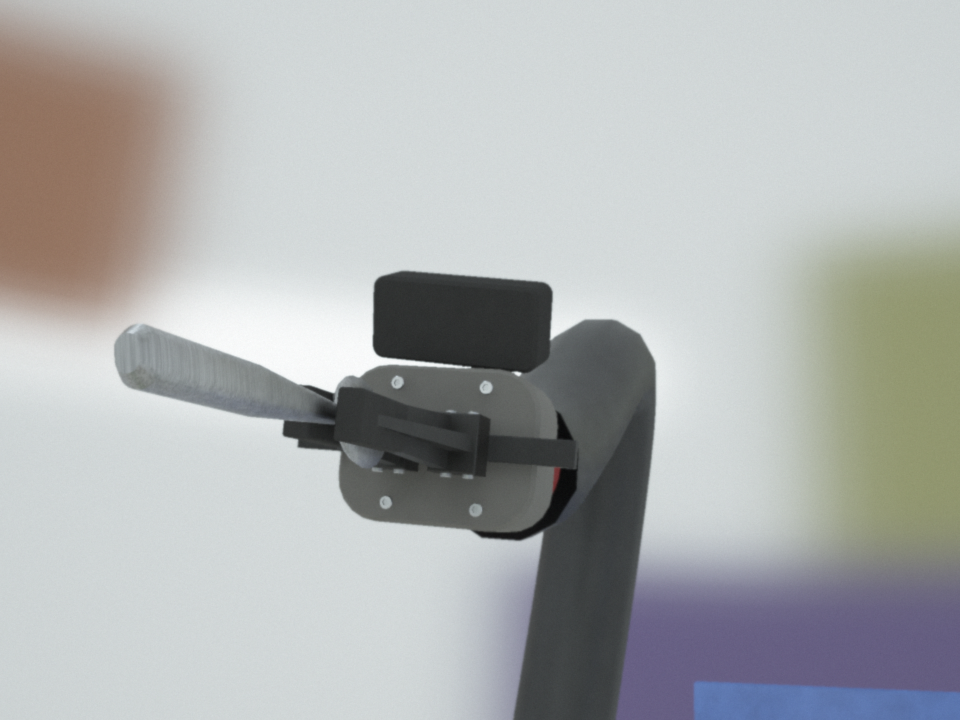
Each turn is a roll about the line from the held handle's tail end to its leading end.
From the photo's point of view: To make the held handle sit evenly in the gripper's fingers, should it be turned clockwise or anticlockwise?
clockwise
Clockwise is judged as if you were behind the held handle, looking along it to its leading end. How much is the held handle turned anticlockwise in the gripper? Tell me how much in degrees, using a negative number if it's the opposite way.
-12
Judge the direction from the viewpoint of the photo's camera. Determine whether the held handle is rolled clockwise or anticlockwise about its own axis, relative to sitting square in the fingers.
anticlockwise
